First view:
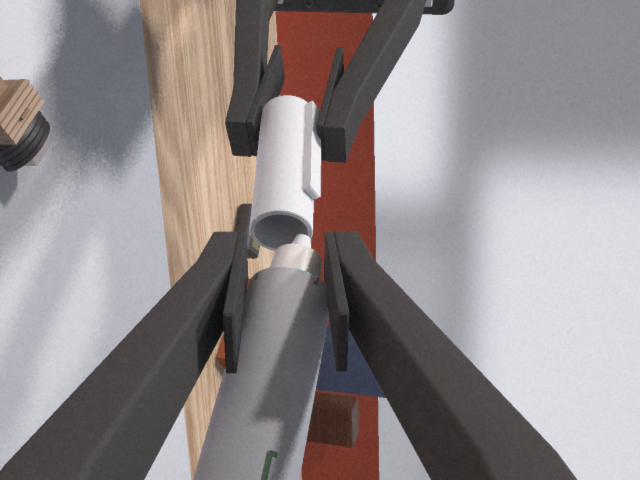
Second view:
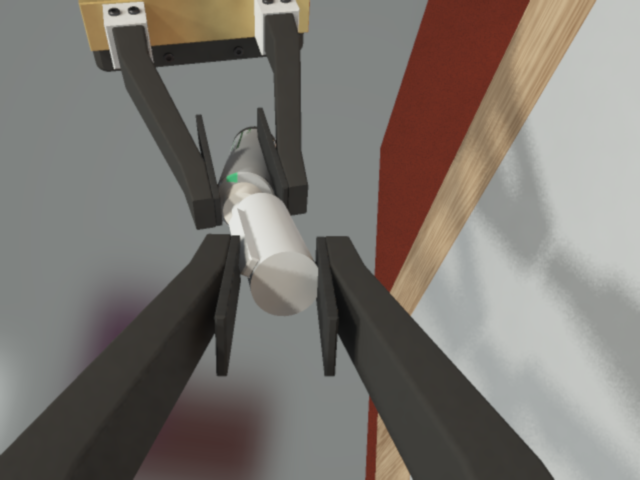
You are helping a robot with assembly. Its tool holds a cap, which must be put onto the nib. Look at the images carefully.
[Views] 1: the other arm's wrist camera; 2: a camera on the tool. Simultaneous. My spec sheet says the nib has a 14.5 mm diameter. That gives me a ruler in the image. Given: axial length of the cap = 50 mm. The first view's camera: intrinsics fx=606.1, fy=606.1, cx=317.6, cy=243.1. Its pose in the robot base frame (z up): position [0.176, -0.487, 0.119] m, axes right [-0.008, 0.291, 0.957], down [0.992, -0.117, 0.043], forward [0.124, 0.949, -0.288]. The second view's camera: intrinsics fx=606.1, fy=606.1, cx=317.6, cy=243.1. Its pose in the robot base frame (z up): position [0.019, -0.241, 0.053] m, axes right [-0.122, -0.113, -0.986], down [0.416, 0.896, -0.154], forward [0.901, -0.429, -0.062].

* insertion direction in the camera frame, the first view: [-0.16, 0.78, -0.61]
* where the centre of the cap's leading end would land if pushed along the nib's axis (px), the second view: (261, 217)
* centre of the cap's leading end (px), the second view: (261, 218)
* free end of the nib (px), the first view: (302, 239)
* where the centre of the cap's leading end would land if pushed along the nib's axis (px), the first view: (280, 236)
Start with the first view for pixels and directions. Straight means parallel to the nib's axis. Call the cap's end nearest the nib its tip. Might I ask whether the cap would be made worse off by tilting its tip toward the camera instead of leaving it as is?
Yes
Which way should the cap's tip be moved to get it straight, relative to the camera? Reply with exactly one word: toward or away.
away
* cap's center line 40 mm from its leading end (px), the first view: (287, 136)
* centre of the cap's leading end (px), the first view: (281, 232)
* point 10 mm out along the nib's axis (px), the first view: (309, 212)
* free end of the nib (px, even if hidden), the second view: (241, 218)
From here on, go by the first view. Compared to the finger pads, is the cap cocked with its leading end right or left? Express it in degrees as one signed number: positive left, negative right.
-9
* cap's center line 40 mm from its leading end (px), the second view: (280, 268)
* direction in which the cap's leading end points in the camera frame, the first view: [-0.01, 0.78, -0.63]
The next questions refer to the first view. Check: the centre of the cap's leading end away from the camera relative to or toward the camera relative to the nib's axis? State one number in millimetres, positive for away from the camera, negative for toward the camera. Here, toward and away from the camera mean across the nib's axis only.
1
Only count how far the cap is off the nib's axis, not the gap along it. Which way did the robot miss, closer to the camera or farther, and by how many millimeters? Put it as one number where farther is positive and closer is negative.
+1 mm
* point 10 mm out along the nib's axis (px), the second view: (239, 228)
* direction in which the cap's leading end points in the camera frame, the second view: [-0.21, -0.36, 0.91]
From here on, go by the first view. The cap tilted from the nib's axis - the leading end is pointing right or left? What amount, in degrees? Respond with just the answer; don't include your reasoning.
right, 9 degrees
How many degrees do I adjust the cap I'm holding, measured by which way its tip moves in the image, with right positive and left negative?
-9°
